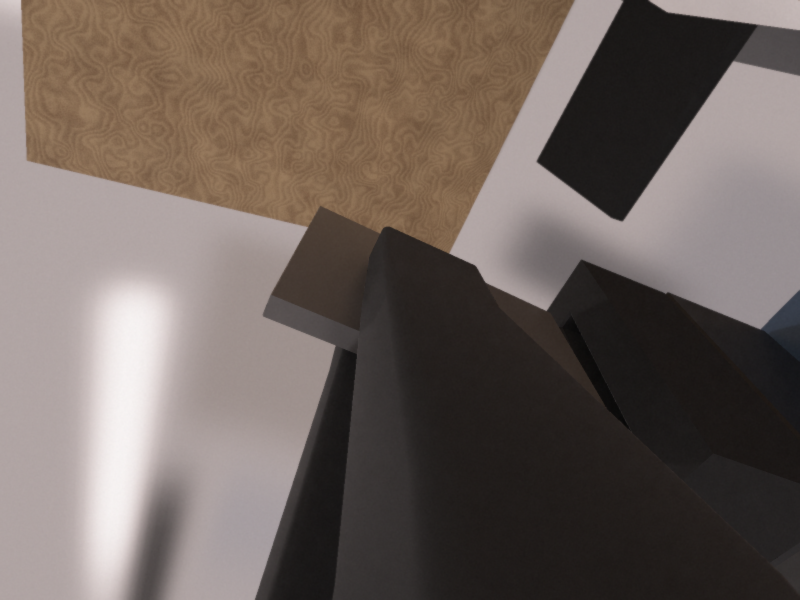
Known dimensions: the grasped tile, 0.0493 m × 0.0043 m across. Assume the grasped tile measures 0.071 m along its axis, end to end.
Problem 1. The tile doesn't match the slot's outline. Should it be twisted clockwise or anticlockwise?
clockwise

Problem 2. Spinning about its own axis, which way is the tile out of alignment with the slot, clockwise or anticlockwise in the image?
It's out anticlockwise.

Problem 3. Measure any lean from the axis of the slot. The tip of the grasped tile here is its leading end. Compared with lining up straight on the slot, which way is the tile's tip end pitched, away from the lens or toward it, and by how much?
Away from the lens, 4°

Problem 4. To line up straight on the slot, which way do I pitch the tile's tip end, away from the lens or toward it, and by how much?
Toward the lens, 4°

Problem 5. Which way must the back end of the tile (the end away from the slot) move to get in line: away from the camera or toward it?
Away from the camera

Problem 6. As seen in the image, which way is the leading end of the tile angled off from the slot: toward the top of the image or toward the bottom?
bottom

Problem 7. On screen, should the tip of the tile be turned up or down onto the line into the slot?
up

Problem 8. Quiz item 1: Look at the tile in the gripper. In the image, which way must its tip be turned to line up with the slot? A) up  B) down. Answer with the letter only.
A
